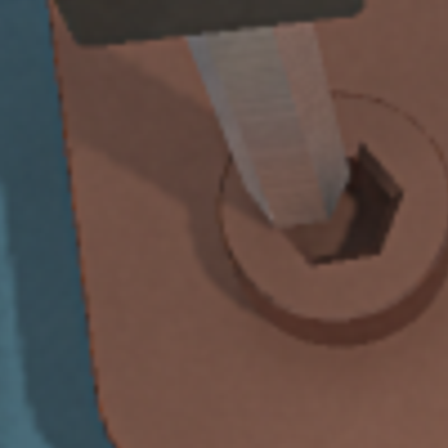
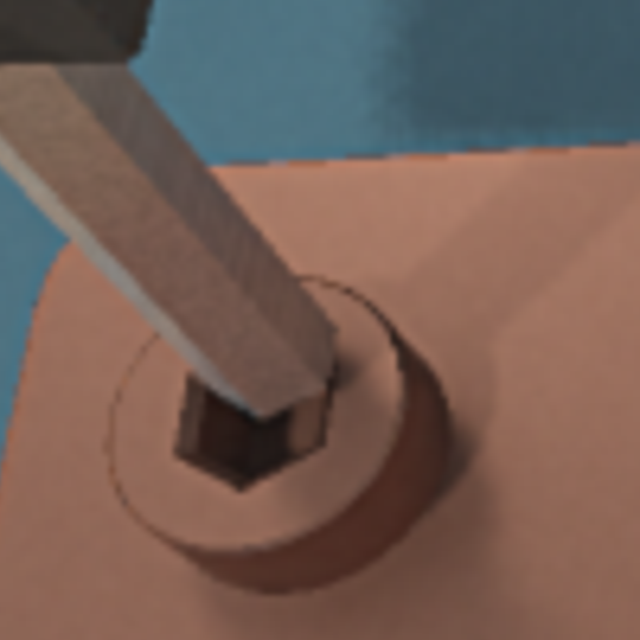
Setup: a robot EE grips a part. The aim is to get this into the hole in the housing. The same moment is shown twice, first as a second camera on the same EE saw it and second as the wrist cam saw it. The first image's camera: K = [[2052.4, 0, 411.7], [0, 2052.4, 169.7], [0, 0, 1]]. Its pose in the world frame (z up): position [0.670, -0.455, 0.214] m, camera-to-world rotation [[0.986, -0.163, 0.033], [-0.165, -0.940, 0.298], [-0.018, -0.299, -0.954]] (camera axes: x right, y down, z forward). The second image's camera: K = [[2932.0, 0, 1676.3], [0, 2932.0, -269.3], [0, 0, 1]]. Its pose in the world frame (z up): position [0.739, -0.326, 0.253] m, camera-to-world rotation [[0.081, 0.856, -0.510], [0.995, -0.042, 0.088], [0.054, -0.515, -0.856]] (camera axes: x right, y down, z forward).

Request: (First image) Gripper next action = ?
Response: Swing the part's top 2 degrees closer to the camera, pivoting on its leading end. Twist it 2 degrees counterclockwise, as seen from its top. Shift the part 2.6 mm right and 1.8 mm closer to the camera. Then guide it straight in.
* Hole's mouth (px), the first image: (335, 202)
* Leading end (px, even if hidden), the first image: (298, 183)
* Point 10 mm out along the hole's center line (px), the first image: (328, 166)
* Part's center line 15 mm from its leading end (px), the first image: (277, 119)
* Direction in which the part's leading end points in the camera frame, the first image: [0.05, 0.33, 0.94]
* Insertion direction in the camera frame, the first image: [0.02, 0.30, 0.95]
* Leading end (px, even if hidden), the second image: (278, 361)
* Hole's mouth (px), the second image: (256, 409)
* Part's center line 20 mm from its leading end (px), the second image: (178, 246)
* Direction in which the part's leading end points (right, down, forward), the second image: [-0.09, 0.54, 0.84]
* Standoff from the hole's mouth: 1.7 mm
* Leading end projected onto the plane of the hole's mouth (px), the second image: (287, 369)
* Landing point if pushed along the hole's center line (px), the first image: (300, 189)
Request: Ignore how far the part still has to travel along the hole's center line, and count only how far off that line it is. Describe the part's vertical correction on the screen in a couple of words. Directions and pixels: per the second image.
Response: Move it down
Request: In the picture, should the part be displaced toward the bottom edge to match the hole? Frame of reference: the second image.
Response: Yes
